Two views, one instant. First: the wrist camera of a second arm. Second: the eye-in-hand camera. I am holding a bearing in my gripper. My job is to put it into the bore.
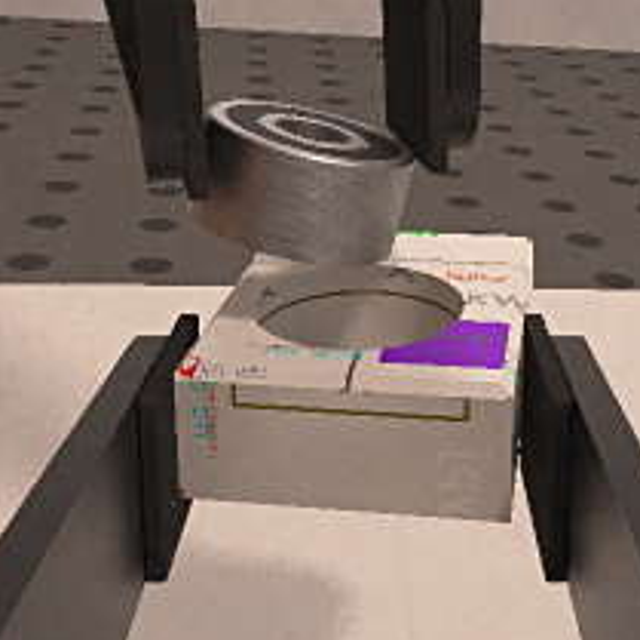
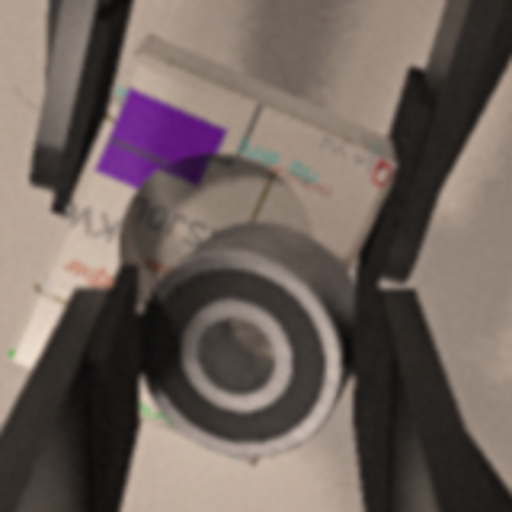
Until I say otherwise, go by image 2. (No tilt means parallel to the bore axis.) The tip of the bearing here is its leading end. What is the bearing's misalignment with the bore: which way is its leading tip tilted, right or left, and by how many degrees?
Right, 15 degrees
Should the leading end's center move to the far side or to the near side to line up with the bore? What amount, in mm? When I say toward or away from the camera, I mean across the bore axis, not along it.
5.6 mm to the near side
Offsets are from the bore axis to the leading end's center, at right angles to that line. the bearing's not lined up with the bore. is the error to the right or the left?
to the right
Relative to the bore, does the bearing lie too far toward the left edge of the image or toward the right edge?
It lies too far toward the right edge.
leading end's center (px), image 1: (291, 226)
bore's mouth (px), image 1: (358, 304)
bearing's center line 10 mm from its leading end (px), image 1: (309, 149)
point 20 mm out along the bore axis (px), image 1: (354, 145)
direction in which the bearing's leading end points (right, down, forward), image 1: [-0.24, 0.94, 0.23]
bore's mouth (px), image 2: (216, 248)
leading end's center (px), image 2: (266, 319)
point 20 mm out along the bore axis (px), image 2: (205, 302)
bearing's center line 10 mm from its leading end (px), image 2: (242, 349)
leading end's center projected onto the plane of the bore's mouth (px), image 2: (267, 296)
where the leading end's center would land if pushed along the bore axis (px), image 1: (293, 290)
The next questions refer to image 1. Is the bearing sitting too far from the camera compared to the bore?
Yes
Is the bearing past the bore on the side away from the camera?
Yes
